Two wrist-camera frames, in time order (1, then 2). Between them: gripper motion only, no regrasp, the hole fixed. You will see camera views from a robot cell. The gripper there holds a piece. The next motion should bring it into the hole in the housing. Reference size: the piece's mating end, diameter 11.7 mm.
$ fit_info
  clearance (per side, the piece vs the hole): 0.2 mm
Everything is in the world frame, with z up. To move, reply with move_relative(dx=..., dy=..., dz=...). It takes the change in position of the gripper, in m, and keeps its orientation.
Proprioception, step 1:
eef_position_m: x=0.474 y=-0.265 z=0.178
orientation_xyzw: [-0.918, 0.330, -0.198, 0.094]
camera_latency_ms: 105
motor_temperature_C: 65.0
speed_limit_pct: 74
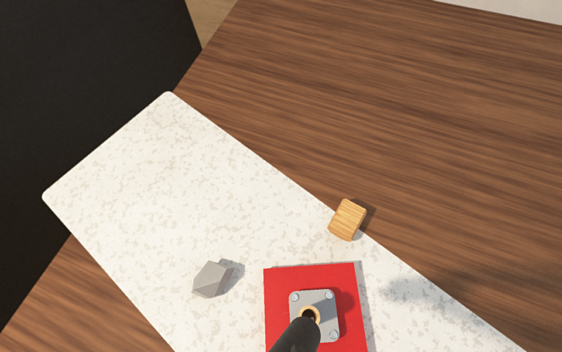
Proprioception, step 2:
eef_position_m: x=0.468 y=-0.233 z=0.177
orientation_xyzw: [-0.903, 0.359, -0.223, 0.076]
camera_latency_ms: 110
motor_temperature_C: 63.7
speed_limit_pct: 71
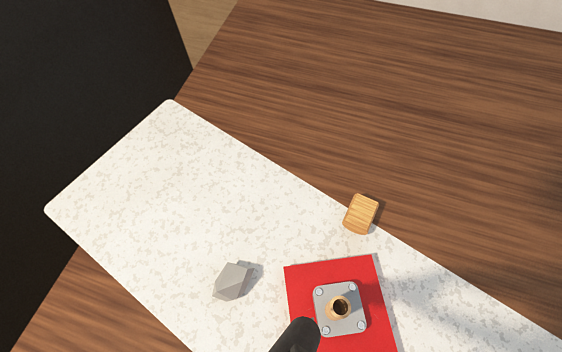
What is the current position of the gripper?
x=0.468 y=-0.233 z=0.177
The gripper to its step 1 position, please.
move_relative(dx=0.006, dy=-0.032, dz=0.001)
